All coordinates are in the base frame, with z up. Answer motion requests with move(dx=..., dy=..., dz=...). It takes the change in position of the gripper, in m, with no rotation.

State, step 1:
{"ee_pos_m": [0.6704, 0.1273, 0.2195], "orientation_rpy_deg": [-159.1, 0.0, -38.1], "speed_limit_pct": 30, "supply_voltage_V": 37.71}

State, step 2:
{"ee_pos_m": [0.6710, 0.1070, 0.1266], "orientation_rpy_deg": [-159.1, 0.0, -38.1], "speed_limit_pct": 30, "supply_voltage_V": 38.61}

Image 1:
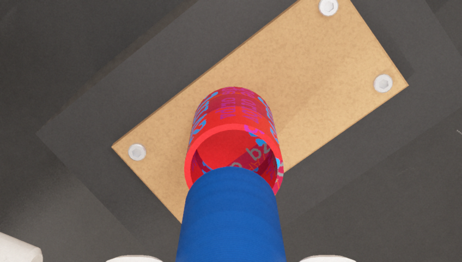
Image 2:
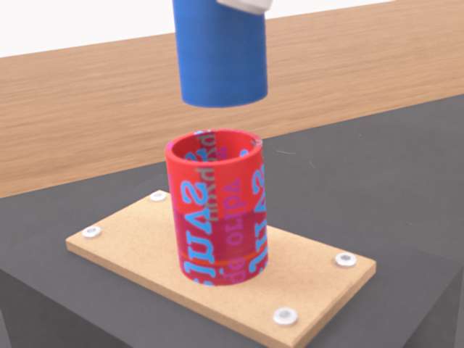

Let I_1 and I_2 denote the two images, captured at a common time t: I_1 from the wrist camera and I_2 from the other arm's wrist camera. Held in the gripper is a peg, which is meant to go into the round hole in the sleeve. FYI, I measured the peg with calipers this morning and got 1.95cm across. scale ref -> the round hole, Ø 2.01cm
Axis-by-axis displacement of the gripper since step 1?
[0.0006, -0.0203, -0.0929]

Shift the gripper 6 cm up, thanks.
move(dx=0.0000, dy=0.0000, dz=0.0600)
